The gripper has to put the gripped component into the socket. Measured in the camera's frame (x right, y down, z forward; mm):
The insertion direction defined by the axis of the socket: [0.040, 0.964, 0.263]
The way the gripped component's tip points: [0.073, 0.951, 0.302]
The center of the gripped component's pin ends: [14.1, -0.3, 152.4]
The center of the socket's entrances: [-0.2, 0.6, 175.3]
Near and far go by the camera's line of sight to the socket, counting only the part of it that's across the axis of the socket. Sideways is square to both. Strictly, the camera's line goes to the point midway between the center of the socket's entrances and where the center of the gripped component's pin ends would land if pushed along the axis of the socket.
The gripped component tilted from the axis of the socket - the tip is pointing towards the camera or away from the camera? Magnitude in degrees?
away, 2°
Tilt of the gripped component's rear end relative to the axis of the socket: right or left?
left
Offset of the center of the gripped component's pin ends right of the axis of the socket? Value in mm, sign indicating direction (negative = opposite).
+15.3
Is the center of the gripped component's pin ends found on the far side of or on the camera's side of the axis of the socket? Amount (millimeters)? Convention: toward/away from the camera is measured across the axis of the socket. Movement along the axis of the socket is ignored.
camera's side, 21.3 mm
